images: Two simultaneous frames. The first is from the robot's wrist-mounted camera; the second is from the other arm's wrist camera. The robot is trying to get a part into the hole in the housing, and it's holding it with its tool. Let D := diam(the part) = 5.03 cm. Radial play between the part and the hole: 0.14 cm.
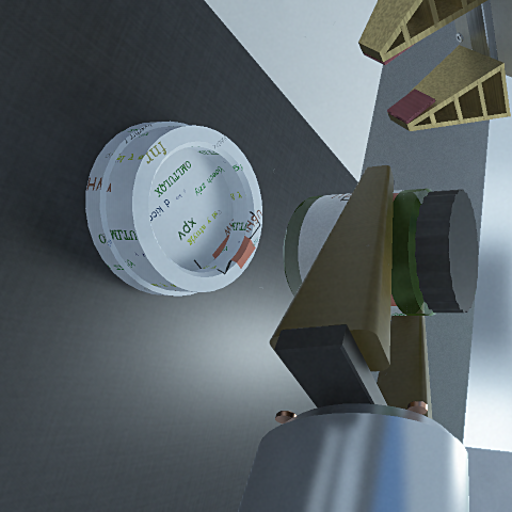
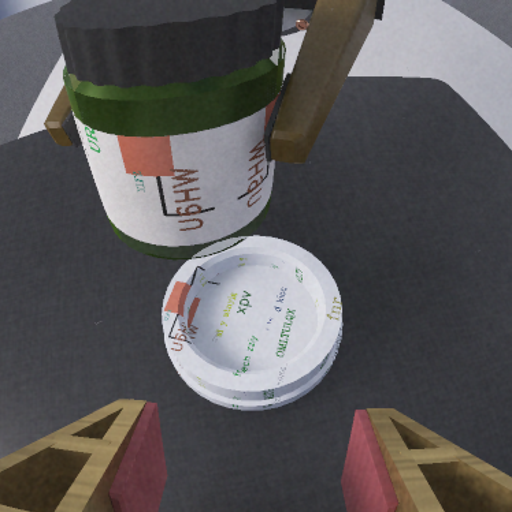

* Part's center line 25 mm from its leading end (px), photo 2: (181, 133)

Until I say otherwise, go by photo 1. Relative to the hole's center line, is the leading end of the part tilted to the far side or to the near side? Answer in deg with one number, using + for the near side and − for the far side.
-3
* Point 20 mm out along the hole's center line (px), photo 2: (248, 274)
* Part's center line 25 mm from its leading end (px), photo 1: (371, 253)

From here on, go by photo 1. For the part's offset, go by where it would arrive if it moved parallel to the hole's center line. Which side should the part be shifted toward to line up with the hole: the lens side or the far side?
the lens side

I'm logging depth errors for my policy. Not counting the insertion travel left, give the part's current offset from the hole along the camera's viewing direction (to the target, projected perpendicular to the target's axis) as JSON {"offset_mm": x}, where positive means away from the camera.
{"offset_mm": 8.8}
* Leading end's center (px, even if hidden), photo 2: (188, 199)

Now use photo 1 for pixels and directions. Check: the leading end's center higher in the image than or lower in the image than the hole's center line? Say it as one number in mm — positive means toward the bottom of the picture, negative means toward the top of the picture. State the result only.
18.6
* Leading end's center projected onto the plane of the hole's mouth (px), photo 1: (224, 253)
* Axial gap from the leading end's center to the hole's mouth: 45.8 mm

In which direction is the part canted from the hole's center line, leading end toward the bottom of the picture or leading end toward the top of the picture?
Down
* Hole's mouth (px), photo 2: (251, 304)
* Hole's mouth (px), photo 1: (209, 210)
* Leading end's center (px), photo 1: (318, 255)
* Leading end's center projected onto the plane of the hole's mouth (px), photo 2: (207, 282)
